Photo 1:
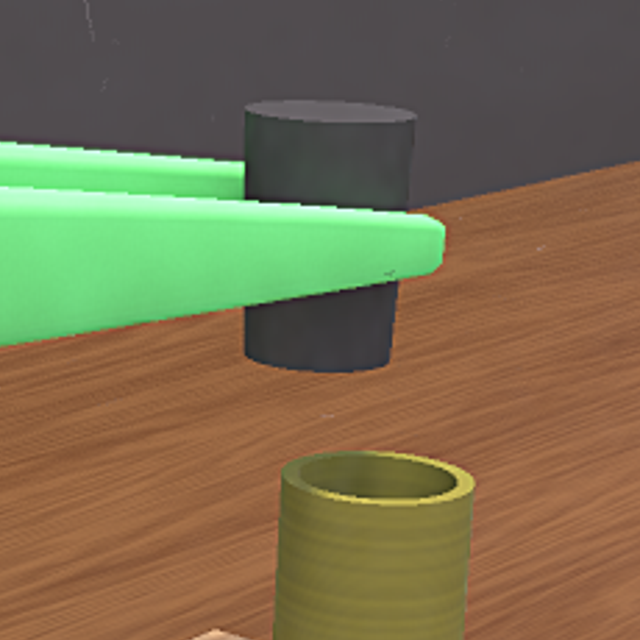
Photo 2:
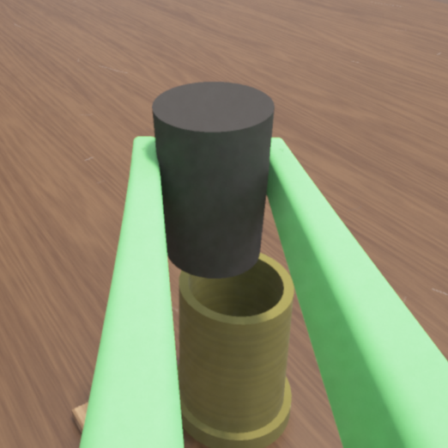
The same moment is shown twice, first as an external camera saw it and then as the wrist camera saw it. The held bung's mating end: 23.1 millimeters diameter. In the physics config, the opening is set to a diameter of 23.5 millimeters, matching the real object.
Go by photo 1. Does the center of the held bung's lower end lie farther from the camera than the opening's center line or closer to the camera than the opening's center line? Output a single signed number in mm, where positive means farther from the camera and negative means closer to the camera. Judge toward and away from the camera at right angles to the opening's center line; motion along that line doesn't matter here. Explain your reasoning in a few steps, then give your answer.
Photo 1: bottom at (316, 356), opening at (377, 476)
Photo 2: bottom at (212, 247), opening at (235, 282)
Let g be the gap along the axis, d the offset away from photo 1's camera, and s the offset to the right in photo 1
s ≈ -9.9 mm
In photo 1 it looks 16.9 mm out along the axis: 0.96 g + 0.27 d = 16.9
In photo 2 it looks -5.5 mm across the axis (right is positive): -0.95 d + 0.3 s = -5.5
Solving: g = 16.9 mm, d = 2.7 mm
Answer: +2.7

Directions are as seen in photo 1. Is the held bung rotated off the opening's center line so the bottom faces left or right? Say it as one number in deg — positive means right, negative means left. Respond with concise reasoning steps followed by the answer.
Bottom at (316, 356)
30 mm back along its center line: (328, 150)
If it were straight, that would be at (328, 151)
The difference has a component of 0.4 px left
At about 7.03 px/mm, that's 0.4 / 7.03 = 0.1 mm
Its back end leans asin(0.1 / 30) = 0° that way
Answer: 0

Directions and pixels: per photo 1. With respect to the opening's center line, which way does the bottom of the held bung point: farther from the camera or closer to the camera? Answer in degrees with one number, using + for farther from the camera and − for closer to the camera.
-1

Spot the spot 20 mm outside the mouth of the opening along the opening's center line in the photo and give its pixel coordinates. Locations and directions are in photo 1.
(386, 343)

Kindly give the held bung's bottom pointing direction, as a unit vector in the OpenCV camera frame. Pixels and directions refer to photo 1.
[-0.04, 0.97, 0.26]

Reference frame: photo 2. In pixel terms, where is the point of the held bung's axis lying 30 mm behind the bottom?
(212, 129)

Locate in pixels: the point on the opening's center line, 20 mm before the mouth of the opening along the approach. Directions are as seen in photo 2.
(238, 216)

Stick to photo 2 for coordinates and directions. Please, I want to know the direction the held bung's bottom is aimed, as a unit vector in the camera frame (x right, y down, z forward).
[0.06, 0.90, 0.43]

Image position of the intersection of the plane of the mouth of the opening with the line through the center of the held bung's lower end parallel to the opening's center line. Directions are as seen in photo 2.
(211, 304)

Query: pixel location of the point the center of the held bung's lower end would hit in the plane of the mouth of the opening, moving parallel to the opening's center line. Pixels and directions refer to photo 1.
(310, 468)

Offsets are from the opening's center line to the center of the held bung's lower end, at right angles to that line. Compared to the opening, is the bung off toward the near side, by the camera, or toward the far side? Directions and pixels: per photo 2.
Toward the near side, 8.5 mm.

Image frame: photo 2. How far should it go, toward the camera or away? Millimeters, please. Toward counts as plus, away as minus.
-8.5 mm
